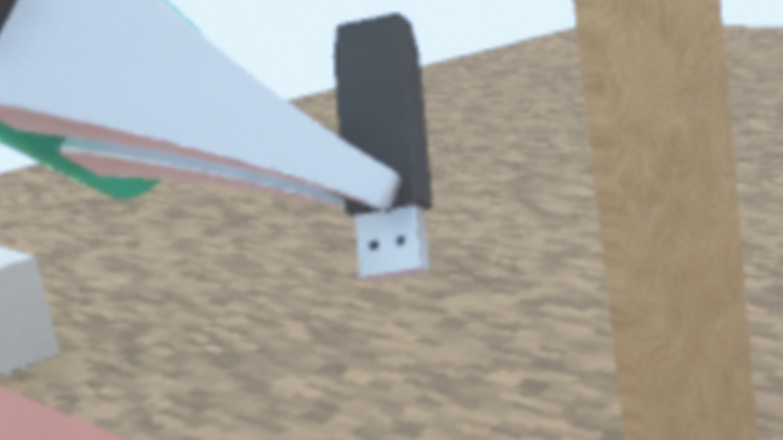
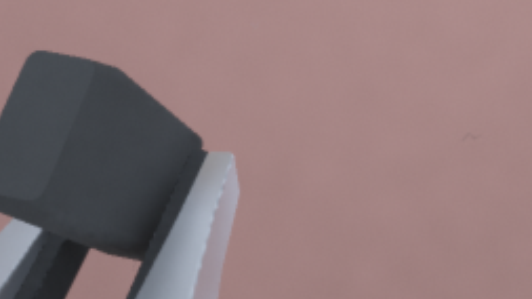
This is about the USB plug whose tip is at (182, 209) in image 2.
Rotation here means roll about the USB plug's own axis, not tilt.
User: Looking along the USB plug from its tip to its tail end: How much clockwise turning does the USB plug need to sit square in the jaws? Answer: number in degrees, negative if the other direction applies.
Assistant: +9

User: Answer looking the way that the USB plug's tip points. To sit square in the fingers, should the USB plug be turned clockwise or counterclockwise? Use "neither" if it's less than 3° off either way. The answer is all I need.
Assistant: counterclockwise
